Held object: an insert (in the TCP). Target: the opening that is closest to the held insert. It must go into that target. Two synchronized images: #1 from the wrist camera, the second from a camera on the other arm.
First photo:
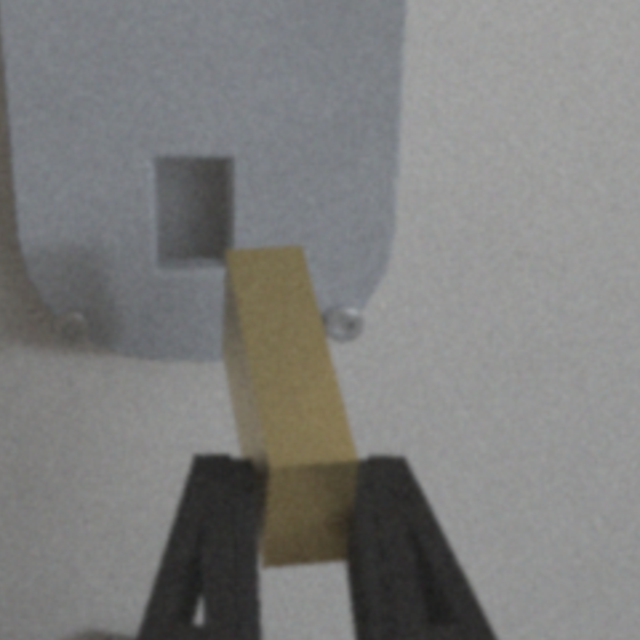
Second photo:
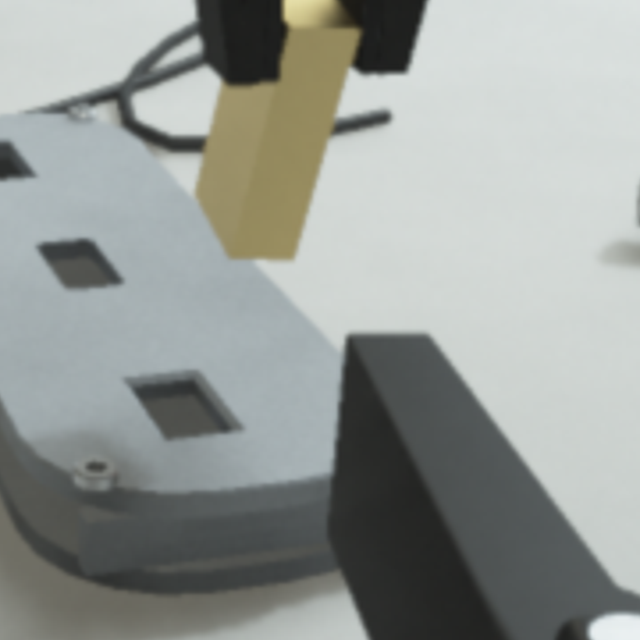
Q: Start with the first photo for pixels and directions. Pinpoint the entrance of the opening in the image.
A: (191, 218)

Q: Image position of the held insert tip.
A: (260, 298)

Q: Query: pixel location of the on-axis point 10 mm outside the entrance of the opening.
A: (190, 265)

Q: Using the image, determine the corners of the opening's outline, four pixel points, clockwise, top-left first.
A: (153, 163), (226, 162), (228, 271), (157, 272)

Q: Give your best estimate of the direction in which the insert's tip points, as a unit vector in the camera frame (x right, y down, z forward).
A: [-0.13, -0.62, 0.78]

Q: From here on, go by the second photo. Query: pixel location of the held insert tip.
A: (242, 226)

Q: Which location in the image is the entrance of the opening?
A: (181, 403)

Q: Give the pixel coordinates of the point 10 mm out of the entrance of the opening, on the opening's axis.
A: (184, 321)

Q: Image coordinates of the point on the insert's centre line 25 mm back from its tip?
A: (299, 14)

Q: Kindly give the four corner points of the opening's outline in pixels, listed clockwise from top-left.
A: (128, 380), (194, 372), (237, 428), (167, 437)

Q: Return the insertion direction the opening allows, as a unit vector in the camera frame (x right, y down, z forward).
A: [0.02, 0.91, 0.41]

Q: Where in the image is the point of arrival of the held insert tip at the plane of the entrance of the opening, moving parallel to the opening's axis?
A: (234, 389)

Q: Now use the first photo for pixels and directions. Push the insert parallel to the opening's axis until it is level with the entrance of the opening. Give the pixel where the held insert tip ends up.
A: (254, 202)

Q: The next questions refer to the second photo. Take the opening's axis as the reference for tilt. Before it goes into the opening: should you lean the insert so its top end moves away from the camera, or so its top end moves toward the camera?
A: away

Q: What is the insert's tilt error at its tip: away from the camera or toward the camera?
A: The tip is off by 7.9° away from the camera.

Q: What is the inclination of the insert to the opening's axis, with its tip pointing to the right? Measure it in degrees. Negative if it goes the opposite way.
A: -10.1

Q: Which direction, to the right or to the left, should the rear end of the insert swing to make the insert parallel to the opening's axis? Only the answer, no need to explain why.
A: left

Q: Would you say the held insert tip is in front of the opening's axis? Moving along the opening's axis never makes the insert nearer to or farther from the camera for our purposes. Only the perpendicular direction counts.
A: no

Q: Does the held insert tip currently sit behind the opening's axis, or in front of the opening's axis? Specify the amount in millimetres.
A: behind, 4 mm

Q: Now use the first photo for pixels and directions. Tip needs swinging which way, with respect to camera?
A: Away from the camera.
